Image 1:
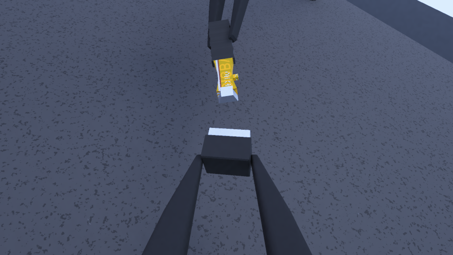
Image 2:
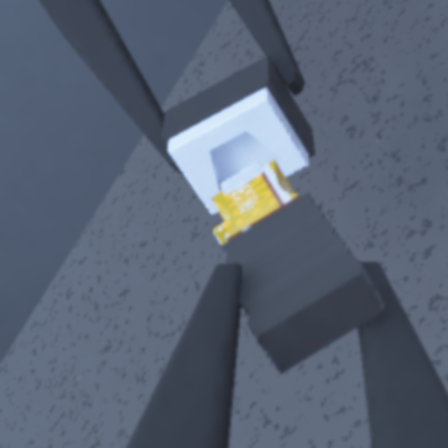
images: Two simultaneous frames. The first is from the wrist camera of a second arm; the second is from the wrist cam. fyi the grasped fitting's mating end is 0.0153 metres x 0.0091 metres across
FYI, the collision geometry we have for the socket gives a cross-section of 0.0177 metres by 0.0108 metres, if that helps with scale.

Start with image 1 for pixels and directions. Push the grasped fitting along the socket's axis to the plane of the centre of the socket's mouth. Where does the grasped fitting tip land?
x=221, y=132
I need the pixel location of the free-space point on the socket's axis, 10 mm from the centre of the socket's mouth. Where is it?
x=232, y=125
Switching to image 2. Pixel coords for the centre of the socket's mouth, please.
x=238, y=158
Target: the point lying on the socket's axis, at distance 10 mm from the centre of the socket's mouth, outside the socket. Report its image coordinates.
x=238, y=176
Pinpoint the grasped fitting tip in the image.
x=249, y=188
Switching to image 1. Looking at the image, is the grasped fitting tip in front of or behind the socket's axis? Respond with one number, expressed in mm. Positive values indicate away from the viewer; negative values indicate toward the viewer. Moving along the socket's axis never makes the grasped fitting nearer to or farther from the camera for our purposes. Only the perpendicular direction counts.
-4
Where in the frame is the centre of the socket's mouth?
x=230, y=137
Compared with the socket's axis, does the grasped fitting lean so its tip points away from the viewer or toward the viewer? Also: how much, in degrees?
away, 5.5°
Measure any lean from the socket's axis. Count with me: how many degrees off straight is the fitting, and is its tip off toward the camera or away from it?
5.5 degrees, away from the camera.
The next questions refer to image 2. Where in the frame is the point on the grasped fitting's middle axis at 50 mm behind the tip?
x=286, y=257
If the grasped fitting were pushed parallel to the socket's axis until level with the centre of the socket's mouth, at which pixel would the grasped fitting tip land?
x=248, y=130
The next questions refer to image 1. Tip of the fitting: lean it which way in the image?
Left
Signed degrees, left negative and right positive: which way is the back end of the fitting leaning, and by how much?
-14.0°
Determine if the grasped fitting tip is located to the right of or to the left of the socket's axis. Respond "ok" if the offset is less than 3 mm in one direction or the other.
left
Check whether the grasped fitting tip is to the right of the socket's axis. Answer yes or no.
no
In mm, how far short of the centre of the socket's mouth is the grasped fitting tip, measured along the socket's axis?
31 mm
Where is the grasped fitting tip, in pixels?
x=227, y=99
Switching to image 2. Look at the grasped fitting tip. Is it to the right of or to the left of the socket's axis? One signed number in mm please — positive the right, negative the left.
+2
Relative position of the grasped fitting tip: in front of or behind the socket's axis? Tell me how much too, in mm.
in front, 7 mm
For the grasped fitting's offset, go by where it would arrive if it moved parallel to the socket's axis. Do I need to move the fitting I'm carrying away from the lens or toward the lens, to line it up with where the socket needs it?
I need to move it away from the lens.
